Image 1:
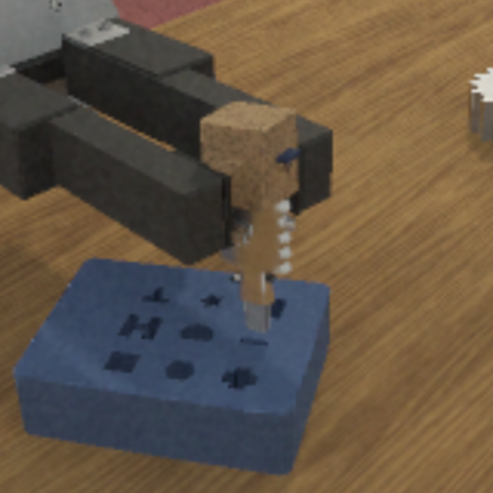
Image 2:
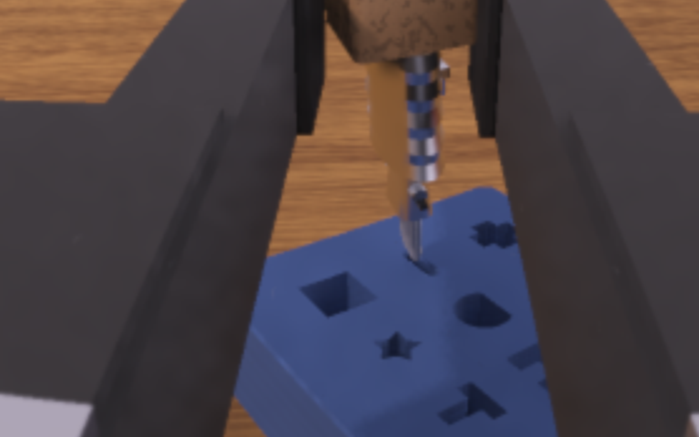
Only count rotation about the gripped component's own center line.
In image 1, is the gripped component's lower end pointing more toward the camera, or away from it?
Away
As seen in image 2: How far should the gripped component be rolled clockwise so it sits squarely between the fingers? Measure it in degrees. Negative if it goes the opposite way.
18
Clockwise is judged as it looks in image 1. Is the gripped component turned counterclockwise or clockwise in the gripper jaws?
Counterclockwise
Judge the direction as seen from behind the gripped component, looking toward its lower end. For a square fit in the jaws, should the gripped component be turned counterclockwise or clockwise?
Clockwise
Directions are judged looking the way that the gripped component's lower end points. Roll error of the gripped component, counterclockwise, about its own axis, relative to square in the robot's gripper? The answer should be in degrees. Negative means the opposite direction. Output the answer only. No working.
18
